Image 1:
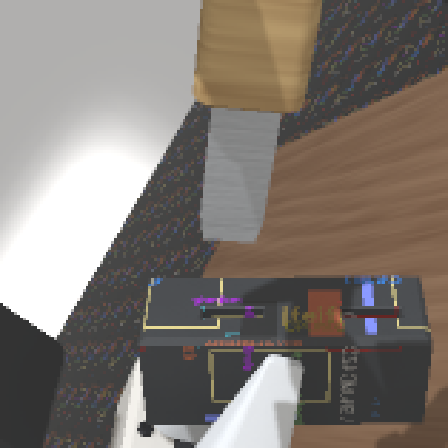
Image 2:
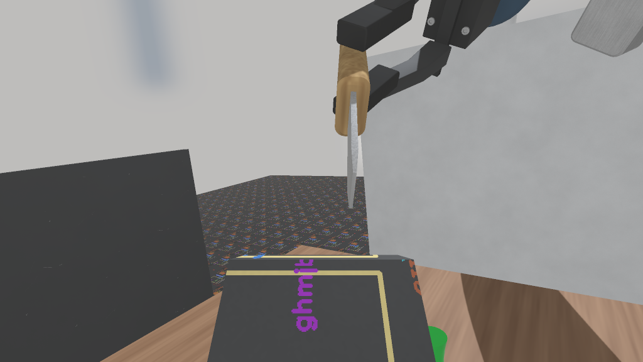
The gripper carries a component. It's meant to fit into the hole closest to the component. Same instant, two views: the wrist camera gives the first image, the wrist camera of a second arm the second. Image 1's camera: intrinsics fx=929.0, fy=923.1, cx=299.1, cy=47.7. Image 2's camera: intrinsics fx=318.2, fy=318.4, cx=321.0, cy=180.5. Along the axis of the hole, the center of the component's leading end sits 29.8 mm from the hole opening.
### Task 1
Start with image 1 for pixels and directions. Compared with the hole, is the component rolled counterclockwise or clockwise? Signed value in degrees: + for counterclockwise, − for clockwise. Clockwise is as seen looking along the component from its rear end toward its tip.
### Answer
+1

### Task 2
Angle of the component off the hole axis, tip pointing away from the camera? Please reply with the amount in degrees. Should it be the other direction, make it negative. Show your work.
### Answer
Tip at (228, 239)
50 mm back along its center line: (252, 68)
If it were straight, that would be at (221, 57)
The difference has a component of 9.6 px toward the camera
At about 2.53 px/mm, that's 9.6 / 2.53 = 3.8 mm
Its rear end leans asin(3.8 / 50) = 4° that way, so its tip points away from the camera
=> +4

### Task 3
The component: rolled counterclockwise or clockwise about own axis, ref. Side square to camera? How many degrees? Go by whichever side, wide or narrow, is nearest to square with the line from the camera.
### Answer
Counterclockwise, 4 degrees

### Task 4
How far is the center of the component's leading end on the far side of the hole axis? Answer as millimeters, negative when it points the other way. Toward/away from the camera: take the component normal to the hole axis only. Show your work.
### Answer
Image 1: tip at (228, 239), hole at (232, 312)
Image 2: tip at (352, 191), hole at (333, 313)
Let g be the gap along the axis, d the offset away from image 1's camera, and s the offset to the right in image 1
s ≈ -0.2 mm
In image 1 it looks 16.5 mm out along the axis: 0.69 g + 0.72 d = 16.5
In image 2 it looks 5.5 mm across the axis (right is positive): -0.99 d - 0.12 s = 5.5
Solving: g = 29.7 mm, d = -5.5 mm
=> -5.5

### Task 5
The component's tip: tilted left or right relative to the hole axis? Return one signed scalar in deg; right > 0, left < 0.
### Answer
-7
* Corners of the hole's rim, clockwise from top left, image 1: (201, 308), (263, 307), (263, 316), (200, 316)
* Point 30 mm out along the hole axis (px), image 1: (228, 222)
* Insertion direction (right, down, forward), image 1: [-0.01, 0.86, 0.51]
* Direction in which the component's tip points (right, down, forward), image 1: [-0.14, 0.82, 0.56]
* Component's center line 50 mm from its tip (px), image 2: (351, 100)
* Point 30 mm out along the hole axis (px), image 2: (330, 190)
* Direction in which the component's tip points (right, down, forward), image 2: [-0.07, 0.64, -0.76]
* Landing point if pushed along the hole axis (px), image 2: (363, 313)
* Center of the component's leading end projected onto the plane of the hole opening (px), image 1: (232, 329)

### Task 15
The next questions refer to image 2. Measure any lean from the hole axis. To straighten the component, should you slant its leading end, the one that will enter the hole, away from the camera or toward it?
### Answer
away

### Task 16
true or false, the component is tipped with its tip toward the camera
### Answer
true
